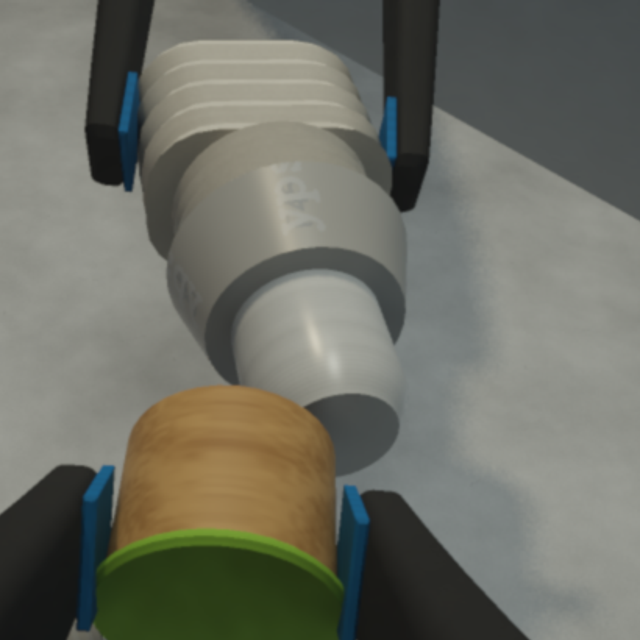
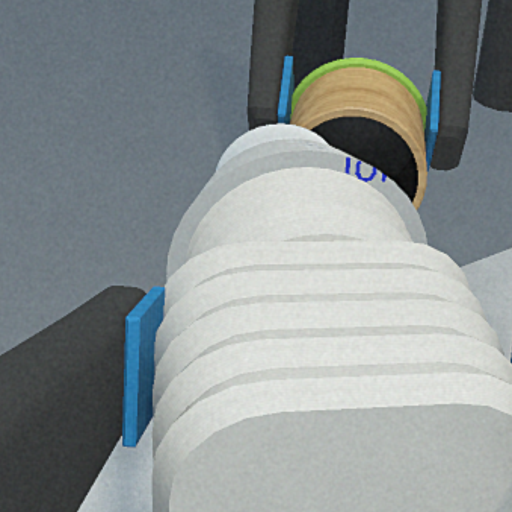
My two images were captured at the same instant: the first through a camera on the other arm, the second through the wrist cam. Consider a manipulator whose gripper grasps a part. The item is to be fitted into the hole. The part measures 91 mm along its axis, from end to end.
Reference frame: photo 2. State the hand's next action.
Swing the part's rear end 12° left, pivoting on its leading end. Shift the part 14.9 mm right. Then push it straight in.
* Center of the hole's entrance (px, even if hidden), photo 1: [231, 457]
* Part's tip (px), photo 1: [337, 437]
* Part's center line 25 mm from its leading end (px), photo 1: [303, 321]
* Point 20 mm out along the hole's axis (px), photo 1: [239, 360]
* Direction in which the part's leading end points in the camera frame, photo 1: [0.17, 0.73, -0.66]
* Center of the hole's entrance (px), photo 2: [353, 178]
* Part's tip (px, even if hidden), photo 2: [275, 172]
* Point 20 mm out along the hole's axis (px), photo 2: [349, 225]
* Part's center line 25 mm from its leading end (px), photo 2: [291, 233]
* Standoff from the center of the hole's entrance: 3.9 mm
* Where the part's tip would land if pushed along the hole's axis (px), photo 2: [278, 163]
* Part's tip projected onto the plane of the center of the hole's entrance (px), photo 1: [337, 458]
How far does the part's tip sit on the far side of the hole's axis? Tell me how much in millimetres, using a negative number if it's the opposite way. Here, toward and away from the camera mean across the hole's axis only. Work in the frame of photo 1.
-0.5
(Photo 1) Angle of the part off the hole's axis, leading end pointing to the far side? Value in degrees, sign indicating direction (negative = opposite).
1
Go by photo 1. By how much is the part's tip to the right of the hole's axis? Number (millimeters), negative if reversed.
14.9
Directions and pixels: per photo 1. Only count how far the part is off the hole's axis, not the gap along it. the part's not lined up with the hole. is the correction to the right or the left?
to the left
